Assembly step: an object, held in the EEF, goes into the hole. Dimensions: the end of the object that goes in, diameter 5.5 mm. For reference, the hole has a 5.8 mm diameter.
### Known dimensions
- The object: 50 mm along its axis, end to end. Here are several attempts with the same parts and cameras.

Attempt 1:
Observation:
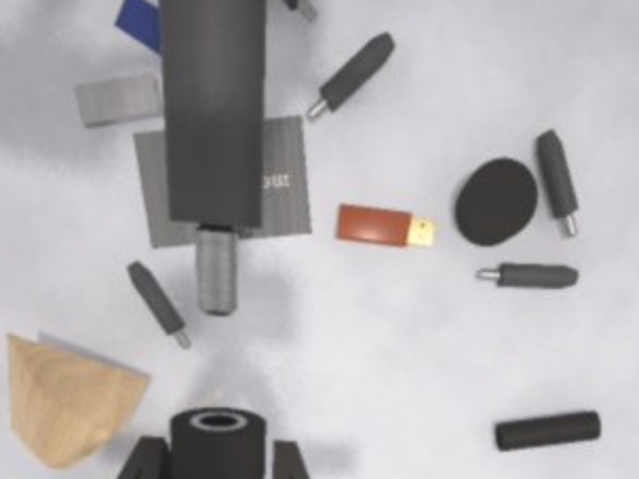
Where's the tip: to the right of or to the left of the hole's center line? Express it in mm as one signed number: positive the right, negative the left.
0.0
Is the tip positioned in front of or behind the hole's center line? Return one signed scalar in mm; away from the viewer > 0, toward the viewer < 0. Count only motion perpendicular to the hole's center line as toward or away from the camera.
0.0
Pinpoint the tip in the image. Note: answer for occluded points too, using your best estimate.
(217, 314)

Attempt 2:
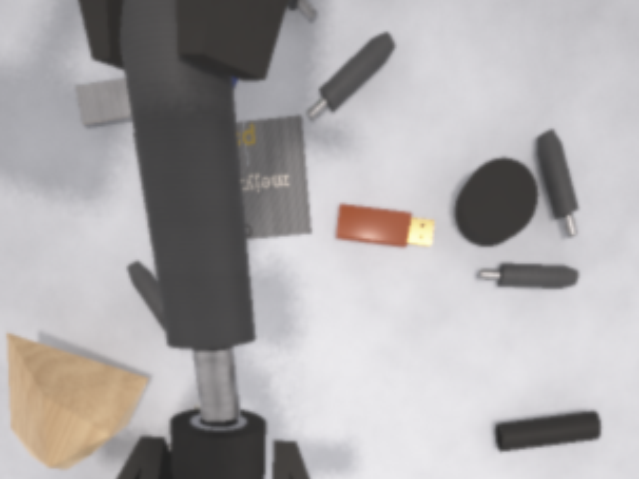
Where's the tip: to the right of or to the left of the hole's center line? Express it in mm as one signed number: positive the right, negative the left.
0.4
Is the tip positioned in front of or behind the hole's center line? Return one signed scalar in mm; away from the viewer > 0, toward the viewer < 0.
-3.7
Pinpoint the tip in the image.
(221, 421)

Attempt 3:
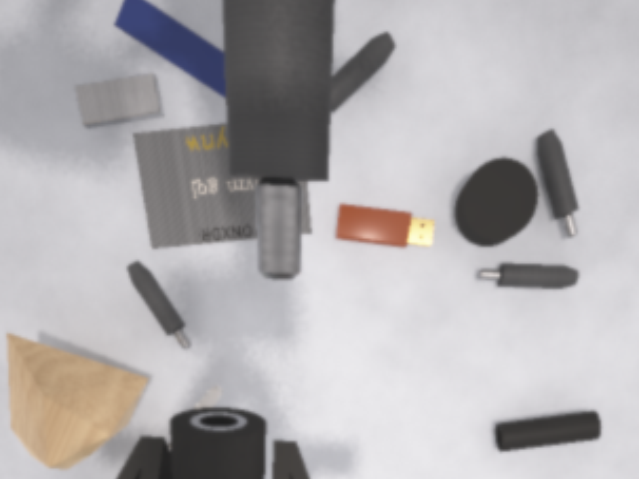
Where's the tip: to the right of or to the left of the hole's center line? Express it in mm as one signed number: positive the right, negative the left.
8.0
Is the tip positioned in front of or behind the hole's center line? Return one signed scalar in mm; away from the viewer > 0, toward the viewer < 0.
-4.4
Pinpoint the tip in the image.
(279, 277)

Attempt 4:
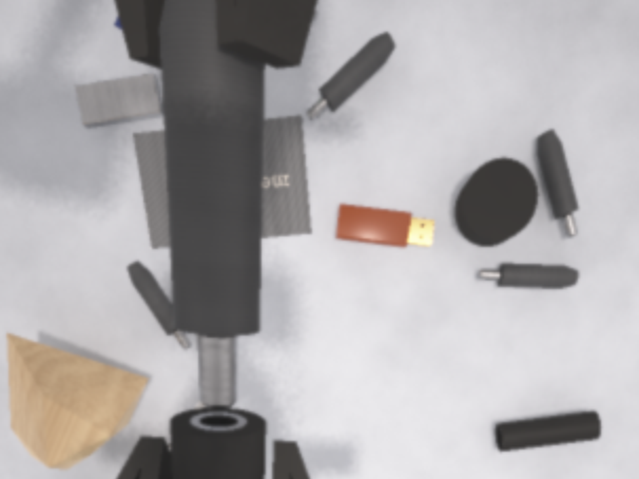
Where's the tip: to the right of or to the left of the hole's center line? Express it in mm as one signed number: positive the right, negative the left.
0.0
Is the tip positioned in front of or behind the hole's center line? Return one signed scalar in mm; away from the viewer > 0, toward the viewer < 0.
-0.1
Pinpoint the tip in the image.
(218, 405)

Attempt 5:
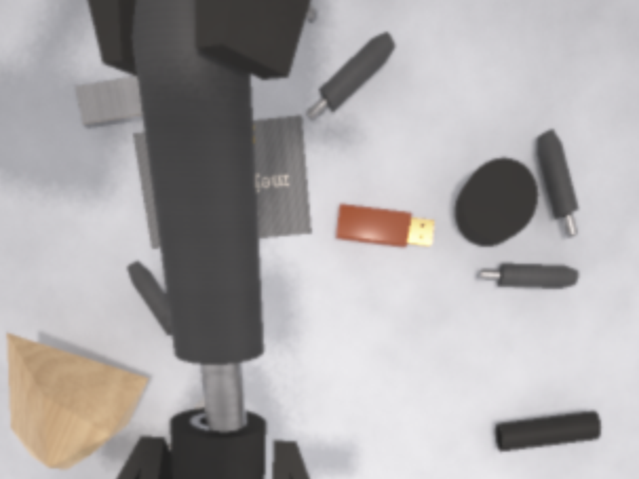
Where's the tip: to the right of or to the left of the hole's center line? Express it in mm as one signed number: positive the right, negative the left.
1.1
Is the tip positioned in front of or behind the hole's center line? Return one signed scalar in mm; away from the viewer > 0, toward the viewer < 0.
-4.2
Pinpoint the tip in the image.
(226, 428)
